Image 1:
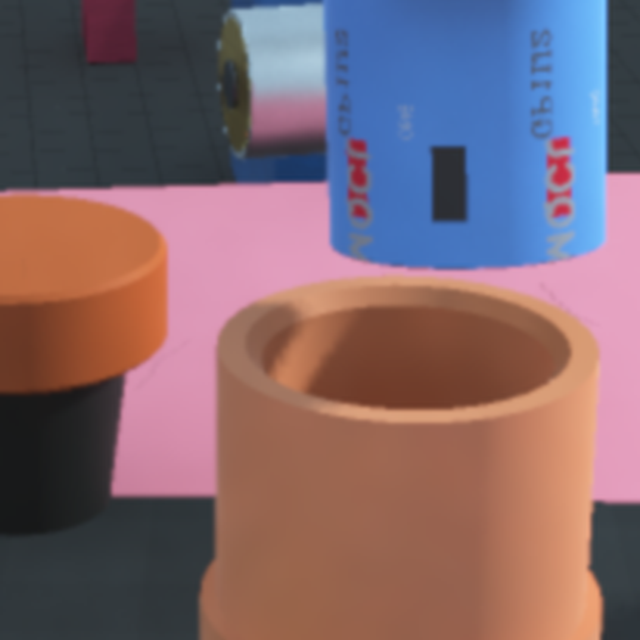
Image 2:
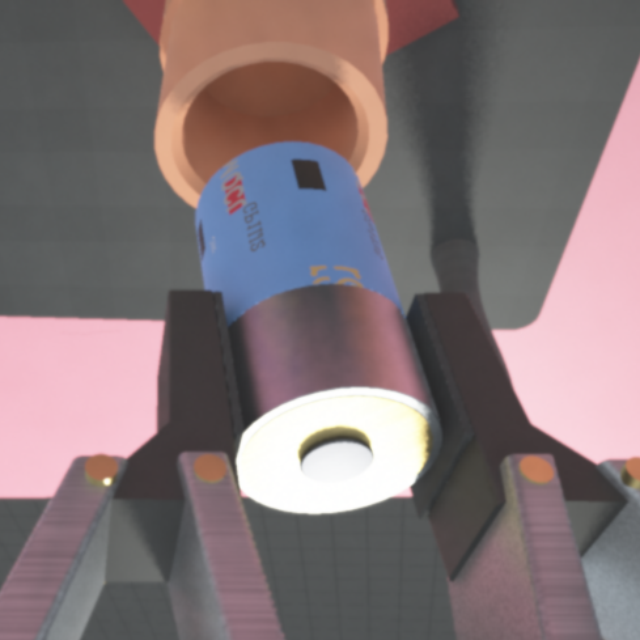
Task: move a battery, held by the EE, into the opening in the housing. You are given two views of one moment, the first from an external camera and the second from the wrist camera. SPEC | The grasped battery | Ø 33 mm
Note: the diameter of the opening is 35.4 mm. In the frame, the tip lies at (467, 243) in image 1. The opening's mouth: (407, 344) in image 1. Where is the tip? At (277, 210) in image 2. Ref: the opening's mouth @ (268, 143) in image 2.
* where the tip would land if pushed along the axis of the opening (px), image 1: (463, 337)
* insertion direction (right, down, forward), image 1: [-0.01, 0.93, 0.37]
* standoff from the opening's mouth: 12.2 mm
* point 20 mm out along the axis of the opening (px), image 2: (265, 210)
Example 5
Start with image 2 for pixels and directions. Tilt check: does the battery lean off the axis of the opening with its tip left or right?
left
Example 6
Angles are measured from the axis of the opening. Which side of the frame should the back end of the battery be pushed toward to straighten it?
Left
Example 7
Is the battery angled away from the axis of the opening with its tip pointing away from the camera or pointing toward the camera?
away
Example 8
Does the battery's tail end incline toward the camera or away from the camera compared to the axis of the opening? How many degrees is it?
2.2 degrees toward
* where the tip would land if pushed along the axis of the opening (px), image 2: (278, 170)
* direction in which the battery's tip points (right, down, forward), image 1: [0.03, 0.98, 0.21]
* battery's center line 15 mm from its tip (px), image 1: (465, 119)
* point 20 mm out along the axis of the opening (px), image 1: (412, 187)
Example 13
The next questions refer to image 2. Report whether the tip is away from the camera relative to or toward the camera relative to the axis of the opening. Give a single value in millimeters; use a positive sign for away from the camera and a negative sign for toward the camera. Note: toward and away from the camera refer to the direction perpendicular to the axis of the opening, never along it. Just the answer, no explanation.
+7.0
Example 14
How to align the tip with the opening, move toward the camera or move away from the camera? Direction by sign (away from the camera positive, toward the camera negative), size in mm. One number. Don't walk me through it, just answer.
-7.0
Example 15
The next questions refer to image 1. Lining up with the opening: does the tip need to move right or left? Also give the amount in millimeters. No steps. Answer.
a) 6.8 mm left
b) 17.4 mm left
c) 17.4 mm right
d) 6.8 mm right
a
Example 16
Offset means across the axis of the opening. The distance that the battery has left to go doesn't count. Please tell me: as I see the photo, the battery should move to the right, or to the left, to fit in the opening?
To the left
